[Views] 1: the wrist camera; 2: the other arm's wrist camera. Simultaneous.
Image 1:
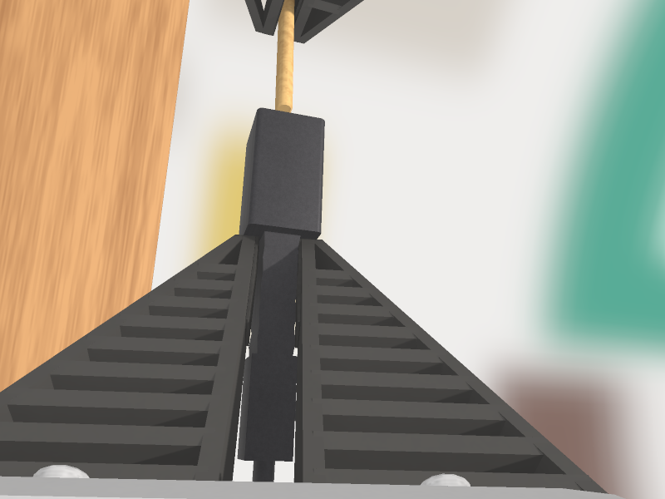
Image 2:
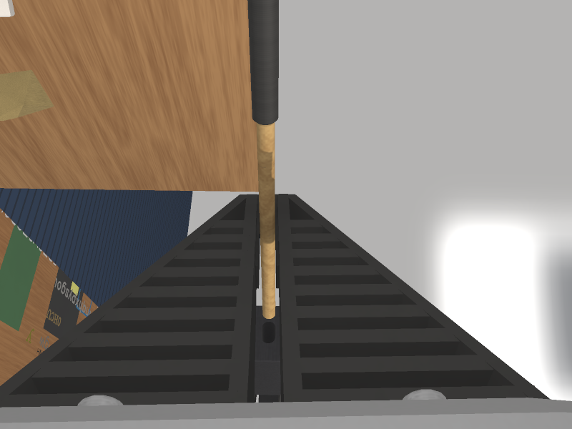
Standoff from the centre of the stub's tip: 7.2 mm
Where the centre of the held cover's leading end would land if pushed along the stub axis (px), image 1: x=284, y=106
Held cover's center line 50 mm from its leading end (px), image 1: x=269, y=369
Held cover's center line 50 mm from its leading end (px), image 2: x=270, y=396
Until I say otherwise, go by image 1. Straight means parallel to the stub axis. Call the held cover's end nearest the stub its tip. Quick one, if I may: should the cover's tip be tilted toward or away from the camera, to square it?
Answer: Away
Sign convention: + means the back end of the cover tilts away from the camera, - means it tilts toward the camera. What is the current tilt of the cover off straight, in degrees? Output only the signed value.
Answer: +8
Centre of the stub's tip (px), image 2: x=269, y=310
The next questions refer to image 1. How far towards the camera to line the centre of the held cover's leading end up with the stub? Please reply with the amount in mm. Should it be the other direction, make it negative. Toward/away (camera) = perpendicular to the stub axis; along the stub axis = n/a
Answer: -2.0
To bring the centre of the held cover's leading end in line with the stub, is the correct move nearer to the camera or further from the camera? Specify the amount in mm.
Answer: Further, 2.0 mm
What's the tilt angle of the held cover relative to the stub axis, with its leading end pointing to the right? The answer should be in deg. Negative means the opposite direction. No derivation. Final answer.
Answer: 2
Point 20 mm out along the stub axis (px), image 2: x=269, y=351
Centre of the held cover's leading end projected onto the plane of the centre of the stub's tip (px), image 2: x=268, y=316
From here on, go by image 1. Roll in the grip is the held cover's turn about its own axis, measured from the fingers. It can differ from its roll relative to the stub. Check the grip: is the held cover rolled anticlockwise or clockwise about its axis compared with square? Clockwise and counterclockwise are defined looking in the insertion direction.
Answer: Clockwise
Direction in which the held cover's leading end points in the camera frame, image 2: [0.01, -0.64, -0.77]
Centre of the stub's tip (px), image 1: x=283, y=112
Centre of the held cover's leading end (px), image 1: x=284, y=132
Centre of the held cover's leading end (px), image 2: x=268, y=332
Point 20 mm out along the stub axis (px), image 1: x=281, y=188
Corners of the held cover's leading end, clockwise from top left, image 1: x=257, y=105, x=326, y=118, x=306, y=155, x=245, y=145
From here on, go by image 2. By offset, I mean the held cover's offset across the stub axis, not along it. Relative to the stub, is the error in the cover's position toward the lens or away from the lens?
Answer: Toward the lens
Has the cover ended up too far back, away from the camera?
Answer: No
